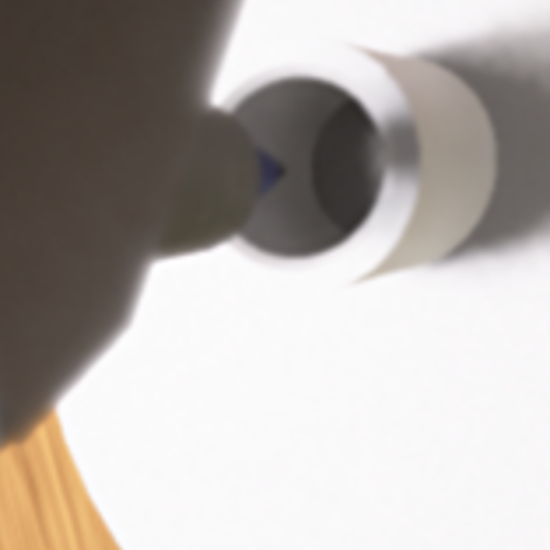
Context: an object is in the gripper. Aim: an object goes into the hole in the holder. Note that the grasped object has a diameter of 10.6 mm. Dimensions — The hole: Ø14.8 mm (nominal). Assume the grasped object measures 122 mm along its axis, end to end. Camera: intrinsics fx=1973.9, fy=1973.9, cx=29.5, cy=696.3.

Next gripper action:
It's lined up and straight, so push it straight in.
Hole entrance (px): [293, 168]
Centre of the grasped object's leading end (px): [278, 170]
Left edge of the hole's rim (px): [207, 168]
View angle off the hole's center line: 14 degrees
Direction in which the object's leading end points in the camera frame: [0.37, -0.26, 0.89]
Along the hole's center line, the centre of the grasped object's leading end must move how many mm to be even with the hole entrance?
Unclear when looking along the axis: about 0 to 13 mm. A look from the side would settle it.
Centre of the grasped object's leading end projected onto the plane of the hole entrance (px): [282, 170]
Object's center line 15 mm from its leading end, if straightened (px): [228, 172]
